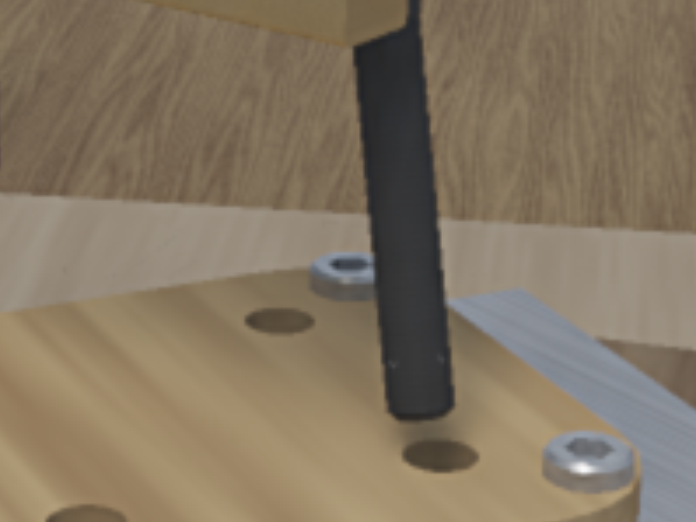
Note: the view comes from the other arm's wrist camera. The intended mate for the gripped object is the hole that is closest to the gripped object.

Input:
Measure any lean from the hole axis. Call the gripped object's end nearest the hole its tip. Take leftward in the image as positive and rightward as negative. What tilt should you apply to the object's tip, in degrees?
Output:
8°

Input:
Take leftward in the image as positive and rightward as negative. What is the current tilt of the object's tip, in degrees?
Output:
-8°

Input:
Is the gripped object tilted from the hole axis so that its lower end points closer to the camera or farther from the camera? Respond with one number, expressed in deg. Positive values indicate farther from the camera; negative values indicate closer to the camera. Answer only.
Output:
-16

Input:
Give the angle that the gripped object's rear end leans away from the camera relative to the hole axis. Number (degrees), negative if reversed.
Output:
16

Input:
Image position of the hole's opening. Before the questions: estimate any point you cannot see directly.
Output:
(440, 455)

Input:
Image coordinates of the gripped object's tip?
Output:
(421, 417)

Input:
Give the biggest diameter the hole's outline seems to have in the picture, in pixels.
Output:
77

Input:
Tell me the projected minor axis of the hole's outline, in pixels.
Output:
33

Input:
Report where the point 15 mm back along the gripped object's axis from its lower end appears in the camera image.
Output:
(401, 198)

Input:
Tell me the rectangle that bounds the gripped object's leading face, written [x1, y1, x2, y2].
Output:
[396, 413, 447, 421]

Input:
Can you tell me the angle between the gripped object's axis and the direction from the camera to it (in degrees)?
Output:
82

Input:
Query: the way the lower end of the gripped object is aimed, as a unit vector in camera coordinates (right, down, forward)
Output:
[0.10, 0.98, 0.15]

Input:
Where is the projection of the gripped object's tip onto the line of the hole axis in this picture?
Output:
(441, 420)

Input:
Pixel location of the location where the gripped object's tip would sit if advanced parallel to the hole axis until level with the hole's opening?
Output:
(420, 452)
